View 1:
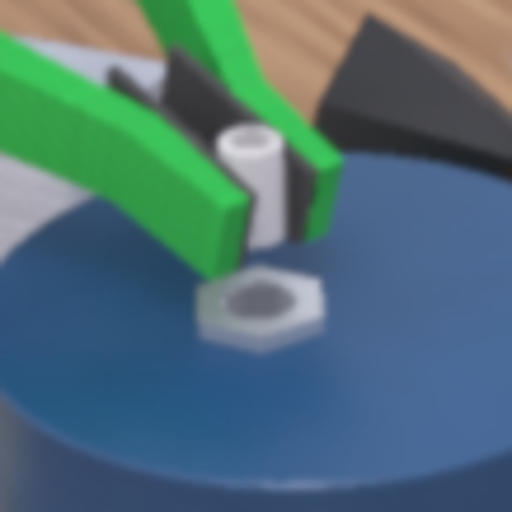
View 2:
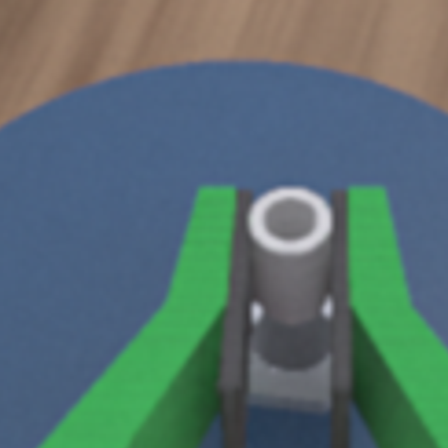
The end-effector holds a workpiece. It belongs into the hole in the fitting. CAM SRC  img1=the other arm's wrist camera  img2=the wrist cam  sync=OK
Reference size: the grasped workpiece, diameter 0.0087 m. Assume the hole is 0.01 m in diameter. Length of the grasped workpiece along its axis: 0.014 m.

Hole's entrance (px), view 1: x=259, y=300
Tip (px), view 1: x=253, y=233
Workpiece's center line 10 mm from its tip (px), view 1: x=251, y=167
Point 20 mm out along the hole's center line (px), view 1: x=254, y=172
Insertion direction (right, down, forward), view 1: [0.03, 0.81, 0.58]
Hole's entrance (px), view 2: x=293, y=334
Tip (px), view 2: x=292, y=291
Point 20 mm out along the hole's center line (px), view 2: x=291, y=238
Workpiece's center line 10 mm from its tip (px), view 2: x=290, y=241
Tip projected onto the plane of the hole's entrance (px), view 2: x=293, y=339
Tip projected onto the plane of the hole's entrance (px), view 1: x=256, y=298
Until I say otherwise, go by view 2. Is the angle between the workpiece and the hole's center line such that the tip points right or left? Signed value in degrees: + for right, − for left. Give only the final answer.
0.3
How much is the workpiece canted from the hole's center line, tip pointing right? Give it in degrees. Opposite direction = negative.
0.3
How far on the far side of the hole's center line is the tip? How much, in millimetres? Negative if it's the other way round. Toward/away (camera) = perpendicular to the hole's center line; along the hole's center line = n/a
-0.7
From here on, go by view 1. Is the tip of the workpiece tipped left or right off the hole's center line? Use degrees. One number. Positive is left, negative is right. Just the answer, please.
0.2
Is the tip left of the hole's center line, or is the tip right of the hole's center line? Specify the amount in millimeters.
0.4 mm left
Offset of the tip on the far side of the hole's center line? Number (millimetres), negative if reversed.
0.5
